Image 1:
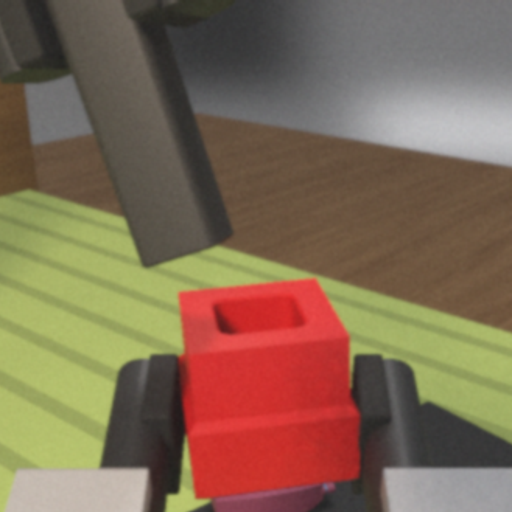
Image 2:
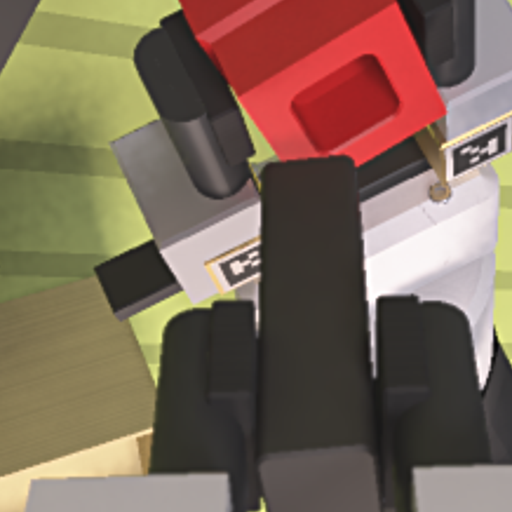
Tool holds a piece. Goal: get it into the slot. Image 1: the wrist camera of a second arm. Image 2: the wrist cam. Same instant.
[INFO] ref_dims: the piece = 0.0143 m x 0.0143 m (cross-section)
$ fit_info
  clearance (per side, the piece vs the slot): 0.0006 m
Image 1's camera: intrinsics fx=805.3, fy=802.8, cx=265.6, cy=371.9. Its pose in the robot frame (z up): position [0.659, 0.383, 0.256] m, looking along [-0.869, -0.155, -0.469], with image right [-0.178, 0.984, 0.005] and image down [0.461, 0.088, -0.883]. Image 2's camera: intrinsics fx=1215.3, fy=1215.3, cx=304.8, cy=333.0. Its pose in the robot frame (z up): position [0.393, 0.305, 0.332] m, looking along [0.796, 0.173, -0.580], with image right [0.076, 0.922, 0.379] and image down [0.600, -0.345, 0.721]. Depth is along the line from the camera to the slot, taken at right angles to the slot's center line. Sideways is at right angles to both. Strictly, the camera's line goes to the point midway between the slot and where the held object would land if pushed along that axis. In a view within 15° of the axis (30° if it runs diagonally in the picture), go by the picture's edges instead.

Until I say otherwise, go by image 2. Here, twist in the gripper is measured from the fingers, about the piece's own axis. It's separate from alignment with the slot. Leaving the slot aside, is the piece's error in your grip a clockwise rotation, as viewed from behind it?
No
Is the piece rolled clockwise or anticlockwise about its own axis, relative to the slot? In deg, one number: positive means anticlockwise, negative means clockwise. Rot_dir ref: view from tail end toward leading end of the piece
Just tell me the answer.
-18
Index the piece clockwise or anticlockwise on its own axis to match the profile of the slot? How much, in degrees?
18° anticlockwise
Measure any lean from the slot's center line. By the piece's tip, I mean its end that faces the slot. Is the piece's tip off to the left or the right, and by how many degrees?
The right, 14°
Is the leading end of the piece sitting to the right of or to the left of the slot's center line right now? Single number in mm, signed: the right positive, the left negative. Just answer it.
-11.3
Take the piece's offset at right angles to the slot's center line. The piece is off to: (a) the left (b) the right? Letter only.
a
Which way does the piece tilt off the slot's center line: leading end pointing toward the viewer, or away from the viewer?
away
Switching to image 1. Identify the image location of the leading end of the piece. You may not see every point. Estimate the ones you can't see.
(190, 252)
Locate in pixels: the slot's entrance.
(258, 312)
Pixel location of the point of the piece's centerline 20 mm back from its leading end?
(150, 138)
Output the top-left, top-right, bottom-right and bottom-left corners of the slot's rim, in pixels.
(211, 300), (291, 292), (308, 325), (220, 335)
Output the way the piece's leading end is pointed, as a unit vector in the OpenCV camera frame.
[0.31, 0.92, 0.24]
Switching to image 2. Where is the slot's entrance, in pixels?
(347, 106)
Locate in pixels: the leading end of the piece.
(312, 194)
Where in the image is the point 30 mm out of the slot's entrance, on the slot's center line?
(422, 238)
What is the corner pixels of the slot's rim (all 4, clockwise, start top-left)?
(287, 101), (373, 49), (405, 110), (323, 158)
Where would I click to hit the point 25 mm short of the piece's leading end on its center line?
(315, 302)
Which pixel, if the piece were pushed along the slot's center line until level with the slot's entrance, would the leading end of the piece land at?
(285, 140)
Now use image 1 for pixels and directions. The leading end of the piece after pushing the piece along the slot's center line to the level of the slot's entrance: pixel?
(196, 317)
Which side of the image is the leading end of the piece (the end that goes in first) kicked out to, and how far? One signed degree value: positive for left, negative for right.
-15°
